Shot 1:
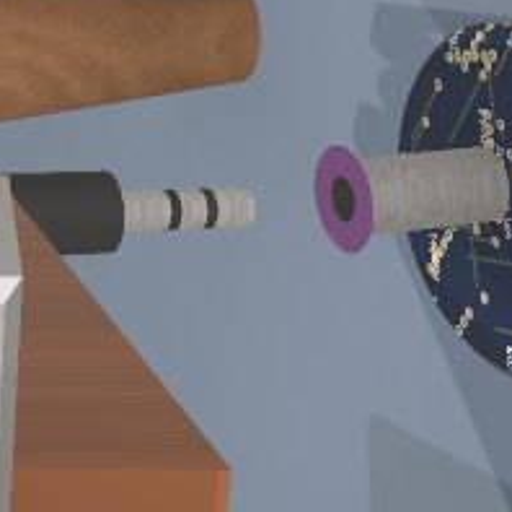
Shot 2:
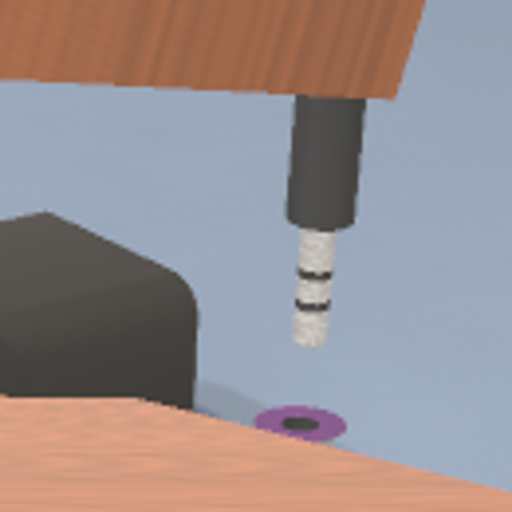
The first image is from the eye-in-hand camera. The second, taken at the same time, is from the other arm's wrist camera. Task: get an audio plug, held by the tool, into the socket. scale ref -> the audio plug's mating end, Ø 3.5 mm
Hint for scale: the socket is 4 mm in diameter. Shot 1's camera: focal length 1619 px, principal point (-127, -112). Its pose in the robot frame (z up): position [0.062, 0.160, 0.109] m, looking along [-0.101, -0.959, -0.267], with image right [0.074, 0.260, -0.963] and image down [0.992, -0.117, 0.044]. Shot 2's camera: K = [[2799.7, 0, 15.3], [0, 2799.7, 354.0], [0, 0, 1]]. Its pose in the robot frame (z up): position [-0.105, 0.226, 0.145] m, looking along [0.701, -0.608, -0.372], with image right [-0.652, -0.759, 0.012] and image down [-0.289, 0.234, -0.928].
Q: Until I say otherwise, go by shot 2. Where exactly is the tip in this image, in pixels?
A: (309, 342)

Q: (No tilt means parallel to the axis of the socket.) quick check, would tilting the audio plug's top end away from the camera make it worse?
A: no

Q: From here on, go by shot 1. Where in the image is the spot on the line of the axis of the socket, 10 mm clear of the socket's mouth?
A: (243, 209)

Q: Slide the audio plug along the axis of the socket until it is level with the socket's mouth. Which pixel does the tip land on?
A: (339, 197)

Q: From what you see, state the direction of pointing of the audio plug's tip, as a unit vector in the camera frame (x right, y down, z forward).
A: [0.96, 0.03, 0.29]

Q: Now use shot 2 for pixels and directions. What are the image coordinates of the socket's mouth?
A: (300, 424)

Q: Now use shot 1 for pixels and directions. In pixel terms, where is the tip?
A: (250, 207)

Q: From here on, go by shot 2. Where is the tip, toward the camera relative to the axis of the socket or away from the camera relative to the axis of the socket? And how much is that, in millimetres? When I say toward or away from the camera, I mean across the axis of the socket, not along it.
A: 0.4 mm away

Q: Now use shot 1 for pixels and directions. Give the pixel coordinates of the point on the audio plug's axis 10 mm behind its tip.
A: (148, 210)

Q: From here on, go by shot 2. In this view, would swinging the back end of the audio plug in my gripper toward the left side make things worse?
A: No

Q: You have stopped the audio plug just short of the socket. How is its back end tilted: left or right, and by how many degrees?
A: Right, 1.7°

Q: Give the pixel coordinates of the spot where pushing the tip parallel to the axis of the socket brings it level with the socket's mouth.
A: (304, 423)

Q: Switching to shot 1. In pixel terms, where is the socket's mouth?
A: (343, 199)

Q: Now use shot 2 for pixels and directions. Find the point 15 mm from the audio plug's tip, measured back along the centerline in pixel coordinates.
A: (320, 208)
